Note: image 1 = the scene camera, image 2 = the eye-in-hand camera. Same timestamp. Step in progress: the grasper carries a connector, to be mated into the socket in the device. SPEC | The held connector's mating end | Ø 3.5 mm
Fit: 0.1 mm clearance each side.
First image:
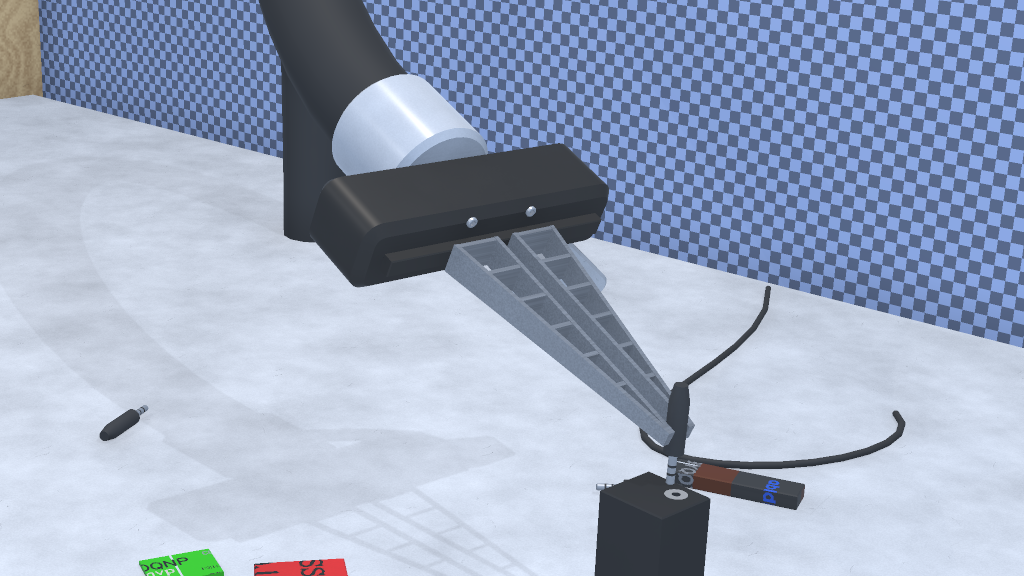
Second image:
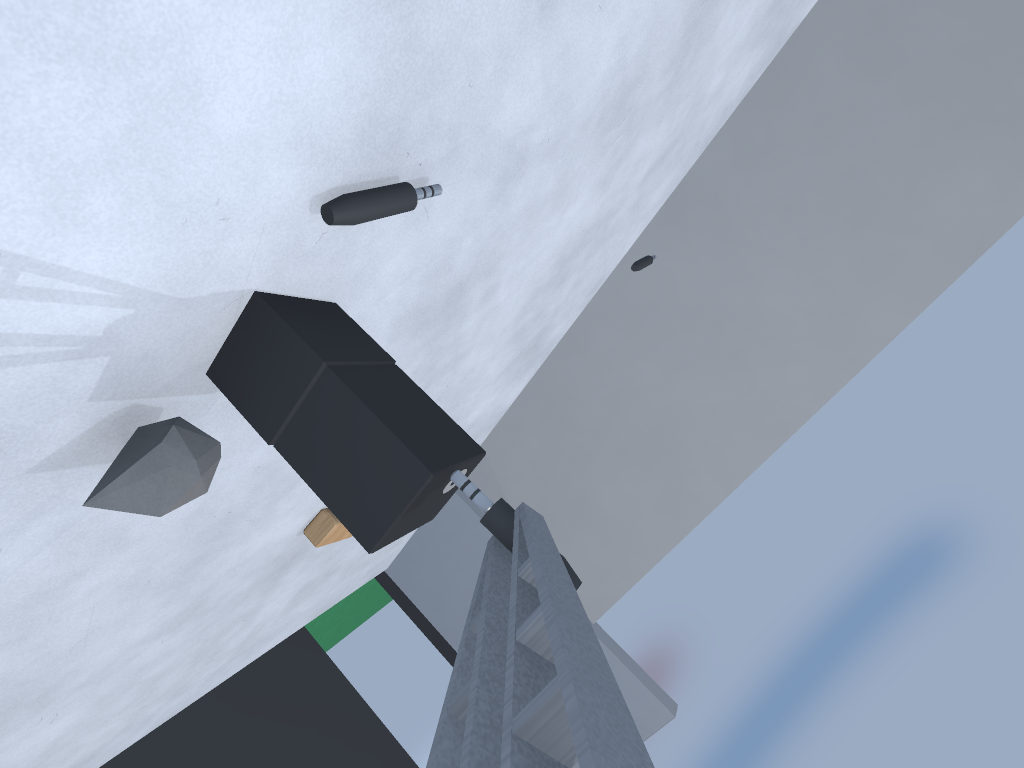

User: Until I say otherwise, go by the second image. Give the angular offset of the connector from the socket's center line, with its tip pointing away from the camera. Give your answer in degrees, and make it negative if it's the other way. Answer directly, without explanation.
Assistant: -2
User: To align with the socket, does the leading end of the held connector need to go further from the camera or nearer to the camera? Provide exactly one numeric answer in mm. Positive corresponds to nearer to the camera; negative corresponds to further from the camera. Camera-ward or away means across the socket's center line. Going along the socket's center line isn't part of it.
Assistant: -10
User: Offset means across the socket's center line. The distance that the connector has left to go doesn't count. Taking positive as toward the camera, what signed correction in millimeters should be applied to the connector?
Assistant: -10 mm
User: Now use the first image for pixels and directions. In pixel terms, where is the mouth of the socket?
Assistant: (676, 494)
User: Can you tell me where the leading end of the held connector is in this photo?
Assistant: (669, 483)
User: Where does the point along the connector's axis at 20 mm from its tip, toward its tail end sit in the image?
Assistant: (675, 438)
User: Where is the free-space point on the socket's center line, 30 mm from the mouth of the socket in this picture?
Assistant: (681, 424)
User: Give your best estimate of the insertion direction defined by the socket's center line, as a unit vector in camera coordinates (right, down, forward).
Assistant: [-0.04, 0.95, 0.30]
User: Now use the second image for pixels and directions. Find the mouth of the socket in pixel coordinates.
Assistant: (455, 481)
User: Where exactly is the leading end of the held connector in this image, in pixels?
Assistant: (453, 473)
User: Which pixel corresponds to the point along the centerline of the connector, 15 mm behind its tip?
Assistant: (493, 512)
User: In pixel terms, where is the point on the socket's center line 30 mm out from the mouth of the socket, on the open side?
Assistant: (530, 557)
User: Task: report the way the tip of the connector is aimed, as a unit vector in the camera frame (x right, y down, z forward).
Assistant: [-0.73, -0.65, 0.21]
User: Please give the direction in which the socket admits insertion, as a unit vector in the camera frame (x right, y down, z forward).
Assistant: [-0.72, -0.65, 0.24]
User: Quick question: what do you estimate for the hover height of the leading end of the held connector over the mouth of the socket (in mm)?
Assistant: 0
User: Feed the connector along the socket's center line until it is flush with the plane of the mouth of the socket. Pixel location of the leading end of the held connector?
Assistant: (453, 473)
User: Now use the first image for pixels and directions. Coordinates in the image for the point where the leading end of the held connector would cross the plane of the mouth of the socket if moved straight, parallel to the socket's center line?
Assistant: (669, 484)
